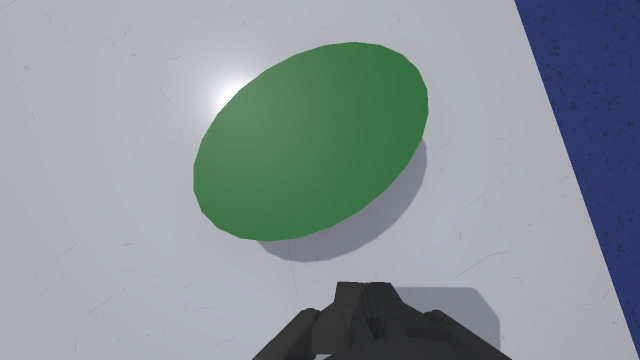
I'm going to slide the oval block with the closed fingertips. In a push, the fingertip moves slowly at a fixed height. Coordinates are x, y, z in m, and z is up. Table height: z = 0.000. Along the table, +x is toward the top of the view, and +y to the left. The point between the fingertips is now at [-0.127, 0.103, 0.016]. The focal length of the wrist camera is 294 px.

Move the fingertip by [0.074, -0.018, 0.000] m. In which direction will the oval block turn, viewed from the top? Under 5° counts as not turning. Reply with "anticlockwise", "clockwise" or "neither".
anticlockwise
